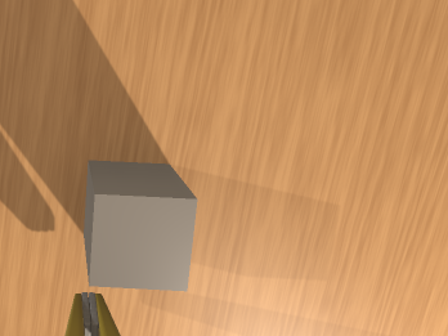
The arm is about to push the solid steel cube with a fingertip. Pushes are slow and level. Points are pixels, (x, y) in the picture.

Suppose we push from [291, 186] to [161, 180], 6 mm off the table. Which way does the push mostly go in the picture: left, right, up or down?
left

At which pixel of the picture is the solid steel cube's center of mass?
[132, 219]

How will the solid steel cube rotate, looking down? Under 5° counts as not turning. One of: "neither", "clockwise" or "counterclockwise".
counterclockwise
